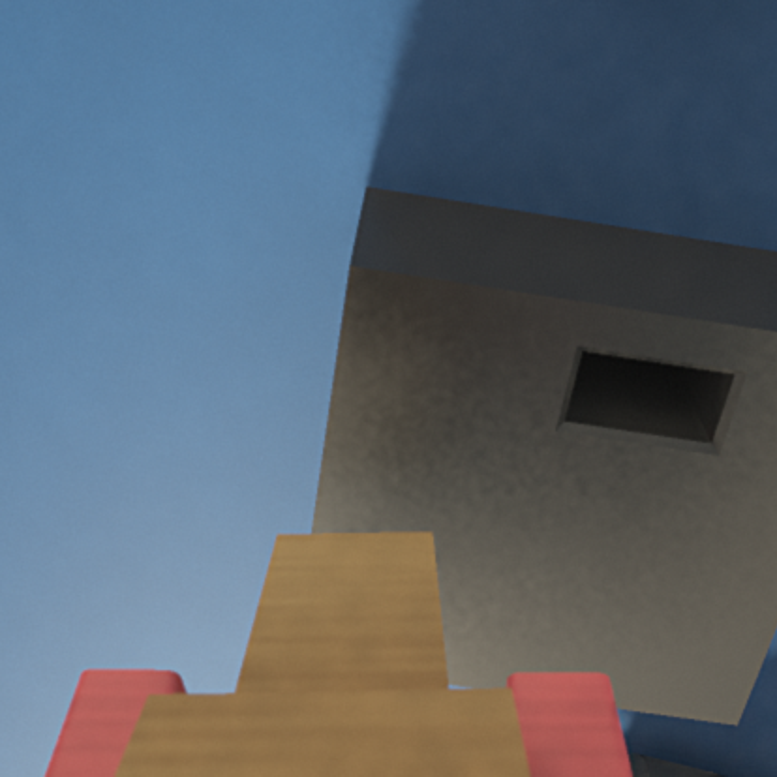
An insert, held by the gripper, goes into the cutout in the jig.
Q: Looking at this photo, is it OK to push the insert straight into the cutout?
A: Not yet. Tilt the insert's back end 4 degrees left and 13 degrees away from the camera, pivoting on its leading end. Roll it 10 degrees clockwise, as seen from its back end. Shift the insert 38.1 mm right and 11.5 mm towards the camera. Then guide it straight in.
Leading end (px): (355, 568)
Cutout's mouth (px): (650, 402)
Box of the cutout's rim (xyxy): [564, 354, 737, 448]
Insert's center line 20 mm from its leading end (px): (349, 656)
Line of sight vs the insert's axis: 26 degrees
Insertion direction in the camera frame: [0.03, -0.42, 0.91]
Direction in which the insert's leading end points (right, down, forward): [-0.01, -0.20, 0.98]
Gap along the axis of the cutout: 12.3 mm
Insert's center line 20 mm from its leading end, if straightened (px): (342, 693)
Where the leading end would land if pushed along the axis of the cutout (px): (362, 509)
